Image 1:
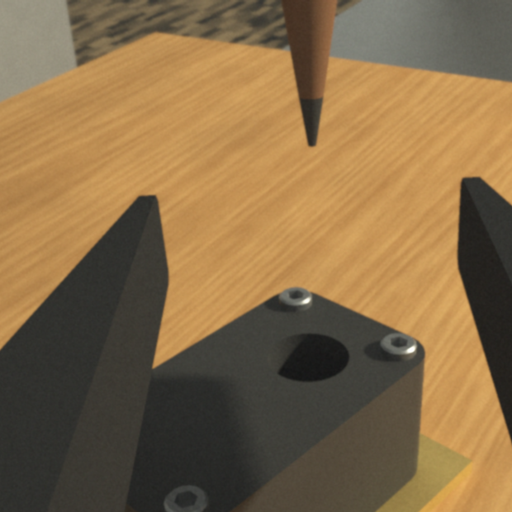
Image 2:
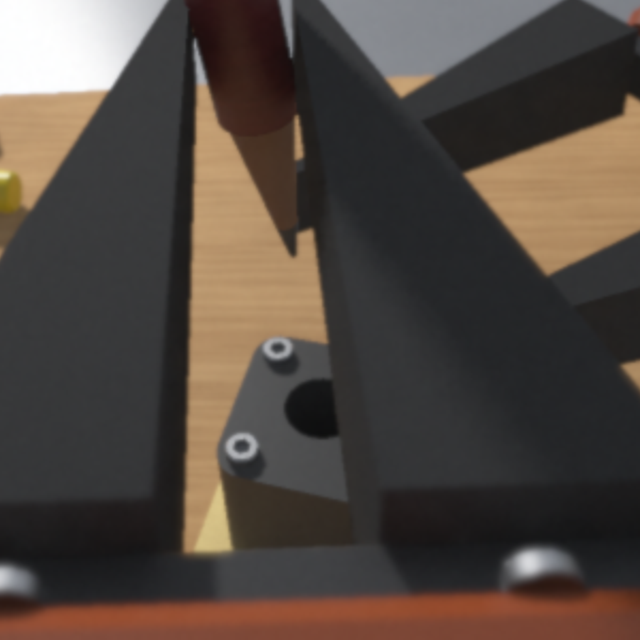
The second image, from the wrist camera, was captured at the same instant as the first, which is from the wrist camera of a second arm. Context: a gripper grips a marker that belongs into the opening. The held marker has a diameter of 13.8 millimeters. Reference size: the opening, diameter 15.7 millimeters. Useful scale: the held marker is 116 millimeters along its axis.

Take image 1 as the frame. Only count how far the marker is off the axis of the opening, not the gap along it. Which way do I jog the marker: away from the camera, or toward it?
toward

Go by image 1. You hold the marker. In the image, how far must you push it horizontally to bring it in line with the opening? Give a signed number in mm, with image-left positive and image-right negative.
+1.4 mm

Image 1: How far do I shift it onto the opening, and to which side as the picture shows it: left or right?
1.4 mm to the left

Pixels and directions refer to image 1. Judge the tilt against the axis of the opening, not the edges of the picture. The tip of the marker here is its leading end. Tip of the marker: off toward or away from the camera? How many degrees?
Toward, 7°

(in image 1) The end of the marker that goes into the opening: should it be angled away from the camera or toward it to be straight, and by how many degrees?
Away from the camera, 7°

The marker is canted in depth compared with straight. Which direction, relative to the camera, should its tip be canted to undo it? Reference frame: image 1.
Away from the camera
